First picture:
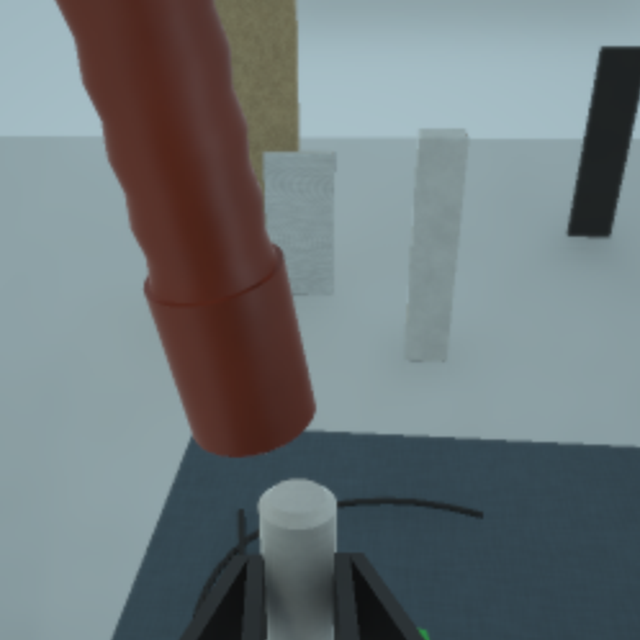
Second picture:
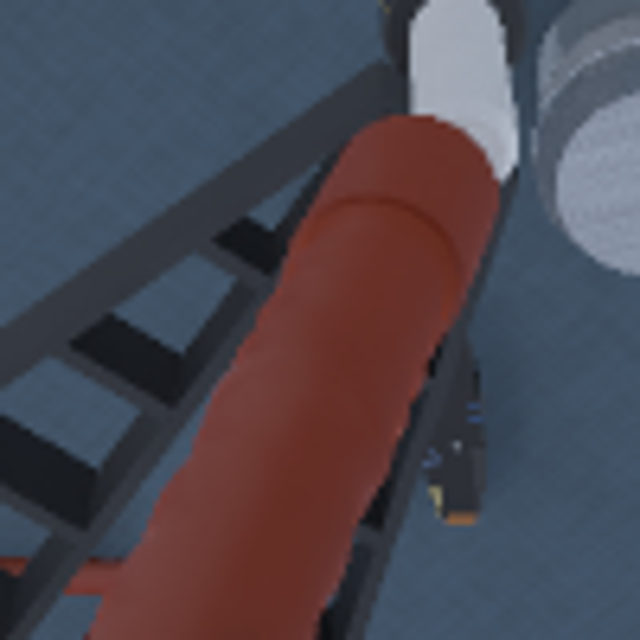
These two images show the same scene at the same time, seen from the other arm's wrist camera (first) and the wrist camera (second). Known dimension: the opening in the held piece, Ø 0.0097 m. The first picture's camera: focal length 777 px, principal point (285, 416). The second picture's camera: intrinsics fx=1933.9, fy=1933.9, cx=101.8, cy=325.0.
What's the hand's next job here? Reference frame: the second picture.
Swing the held piece's tail end 11° right and 2° away from the camera, pivoting on its leading end. Move the held piece 0.43 cm right and 0.17 cm away from the camera. Then guide it straight on.
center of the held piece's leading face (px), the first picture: (253, 417)
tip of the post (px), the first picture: (297, 495)
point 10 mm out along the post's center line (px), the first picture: (295, 420)
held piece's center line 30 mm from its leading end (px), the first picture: (174, 131)
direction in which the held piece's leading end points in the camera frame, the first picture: [0.19, 0.79, 0.58]
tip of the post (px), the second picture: (466, 152)
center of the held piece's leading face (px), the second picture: (416, 190)
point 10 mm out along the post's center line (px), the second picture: (470, 199)
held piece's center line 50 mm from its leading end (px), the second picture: (264, 507)
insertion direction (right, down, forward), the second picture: [0.13, -0.46, 0.88]
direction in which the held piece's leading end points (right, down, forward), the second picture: [0.32, -0.43, 0.84]
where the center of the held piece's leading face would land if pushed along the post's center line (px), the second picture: (414, 138)
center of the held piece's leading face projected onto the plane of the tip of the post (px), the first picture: (258, 503)
